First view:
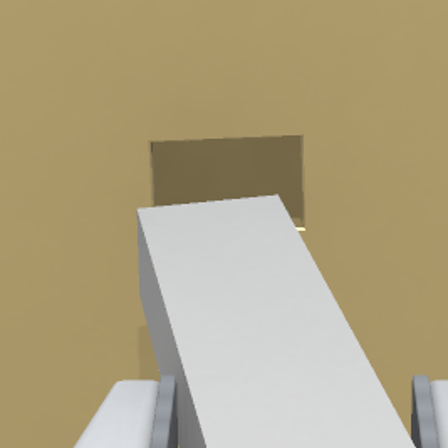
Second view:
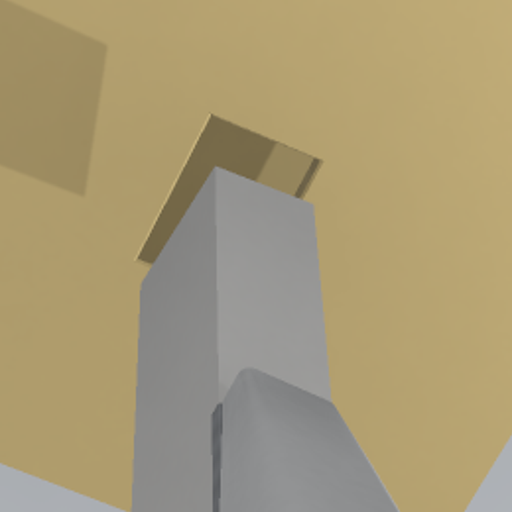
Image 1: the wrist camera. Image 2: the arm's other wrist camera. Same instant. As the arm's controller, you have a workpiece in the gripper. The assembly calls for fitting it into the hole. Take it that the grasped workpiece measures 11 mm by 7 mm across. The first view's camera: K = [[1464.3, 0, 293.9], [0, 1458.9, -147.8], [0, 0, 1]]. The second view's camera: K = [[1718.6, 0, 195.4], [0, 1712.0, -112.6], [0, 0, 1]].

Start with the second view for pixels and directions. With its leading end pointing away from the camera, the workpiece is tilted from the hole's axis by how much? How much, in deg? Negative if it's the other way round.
-11
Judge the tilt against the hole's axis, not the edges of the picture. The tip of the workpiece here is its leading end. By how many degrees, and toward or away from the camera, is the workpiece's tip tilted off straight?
11 degrees, toward the camera.
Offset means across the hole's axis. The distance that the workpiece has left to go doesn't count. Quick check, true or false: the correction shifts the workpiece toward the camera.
False
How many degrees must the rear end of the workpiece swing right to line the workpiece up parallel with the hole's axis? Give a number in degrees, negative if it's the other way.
0
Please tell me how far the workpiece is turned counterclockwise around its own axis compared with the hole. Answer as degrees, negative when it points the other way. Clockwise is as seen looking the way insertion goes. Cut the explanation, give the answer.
-1
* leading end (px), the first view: [209, 244]
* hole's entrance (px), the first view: [227, 186]
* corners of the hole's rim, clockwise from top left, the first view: [150, 143], [301, 137], [303, 228], [155, 235]
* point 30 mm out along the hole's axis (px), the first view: [229, 408]
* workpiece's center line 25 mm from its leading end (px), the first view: [275, 413]
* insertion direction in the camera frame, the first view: [-0.05, -0.24, 0.97]
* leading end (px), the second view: [225, 244]
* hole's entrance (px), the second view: [227, 211]
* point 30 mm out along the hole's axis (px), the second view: [237, 491]
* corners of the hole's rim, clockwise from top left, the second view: [211, 116], [320, 162], [243, 303], [136, 259]
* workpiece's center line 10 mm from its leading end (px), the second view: [228, 357]
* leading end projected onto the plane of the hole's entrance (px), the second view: [223, 188]
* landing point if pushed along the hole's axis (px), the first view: [209, 198]
